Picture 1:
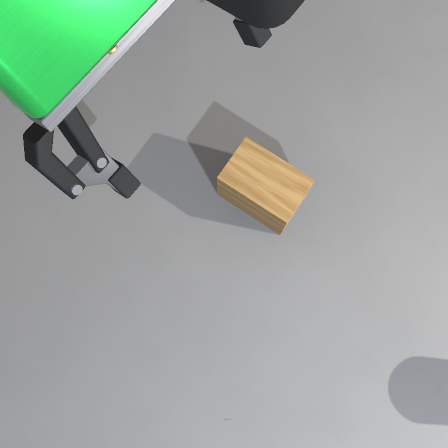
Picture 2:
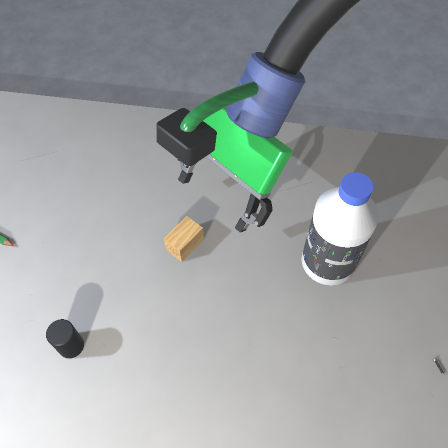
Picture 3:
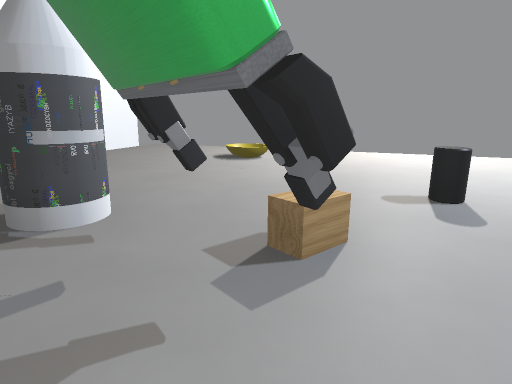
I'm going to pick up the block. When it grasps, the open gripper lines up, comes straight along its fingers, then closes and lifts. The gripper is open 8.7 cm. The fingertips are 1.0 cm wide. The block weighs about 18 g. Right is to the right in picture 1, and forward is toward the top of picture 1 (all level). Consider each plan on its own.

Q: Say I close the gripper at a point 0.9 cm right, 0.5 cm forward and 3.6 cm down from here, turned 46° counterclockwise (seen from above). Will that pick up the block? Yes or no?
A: No

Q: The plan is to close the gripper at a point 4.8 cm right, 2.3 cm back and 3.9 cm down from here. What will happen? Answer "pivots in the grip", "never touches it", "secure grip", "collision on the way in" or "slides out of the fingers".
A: secure grip

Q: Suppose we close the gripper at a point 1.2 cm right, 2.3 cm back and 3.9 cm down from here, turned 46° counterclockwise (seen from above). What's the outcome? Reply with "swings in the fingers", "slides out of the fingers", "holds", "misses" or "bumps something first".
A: slides out of the fingers

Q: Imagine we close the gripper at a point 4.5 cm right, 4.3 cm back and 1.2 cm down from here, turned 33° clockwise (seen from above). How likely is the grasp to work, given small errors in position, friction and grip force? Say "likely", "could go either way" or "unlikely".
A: unlikely

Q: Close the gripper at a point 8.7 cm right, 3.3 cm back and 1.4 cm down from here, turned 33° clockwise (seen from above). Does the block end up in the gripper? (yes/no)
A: no

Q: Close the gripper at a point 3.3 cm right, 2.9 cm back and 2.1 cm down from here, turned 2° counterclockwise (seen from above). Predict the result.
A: It's held firmly, and lifts cleanly.

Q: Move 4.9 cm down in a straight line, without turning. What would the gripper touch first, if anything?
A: The table

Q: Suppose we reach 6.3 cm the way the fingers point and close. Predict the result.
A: A finger hits the table on the way in.

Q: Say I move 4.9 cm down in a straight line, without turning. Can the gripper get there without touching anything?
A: No
